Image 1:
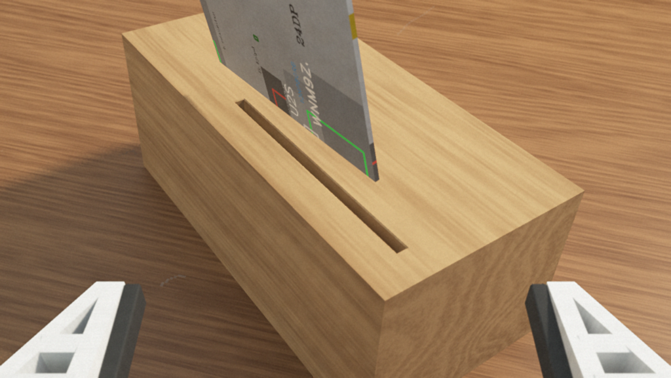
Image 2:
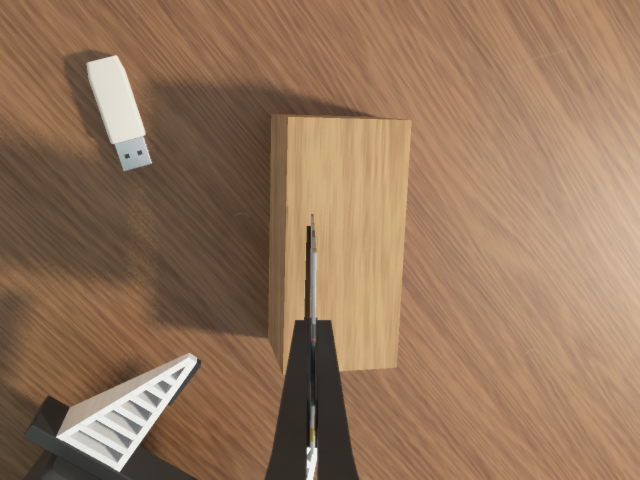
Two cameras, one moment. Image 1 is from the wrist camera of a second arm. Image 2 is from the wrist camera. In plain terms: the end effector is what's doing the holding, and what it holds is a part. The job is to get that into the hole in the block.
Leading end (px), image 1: (289, 113)
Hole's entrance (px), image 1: (310, 165)
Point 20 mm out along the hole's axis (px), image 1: (312, 76)
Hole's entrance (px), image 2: (307, 293)
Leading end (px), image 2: (311, 282)
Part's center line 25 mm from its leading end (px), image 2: (311, 298)
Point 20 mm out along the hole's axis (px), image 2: (318, 308)
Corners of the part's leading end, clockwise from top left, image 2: (311, 217), (313, 217), (311, 346), (309, 346)
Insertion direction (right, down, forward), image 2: [-0.23, -0.21, 0.95]
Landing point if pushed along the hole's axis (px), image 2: (307, 276)
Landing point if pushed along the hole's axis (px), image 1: (289, 148)
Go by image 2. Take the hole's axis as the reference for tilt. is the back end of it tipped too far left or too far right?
left
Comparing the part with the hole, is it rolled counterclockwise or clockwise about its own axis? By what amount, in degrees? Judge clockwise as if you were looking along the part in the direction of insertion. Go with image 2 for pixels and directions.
Counterclockwise, 1 degree
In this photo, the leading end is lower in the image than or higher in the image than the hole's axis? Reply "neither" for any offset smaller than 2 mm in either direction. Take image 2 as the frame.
Higher
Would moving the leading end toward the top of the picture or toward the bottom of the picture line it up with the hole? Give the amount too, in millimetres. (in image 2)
Down, 7 mm
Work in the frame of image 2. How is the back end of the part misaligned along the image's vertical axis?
Tilted up
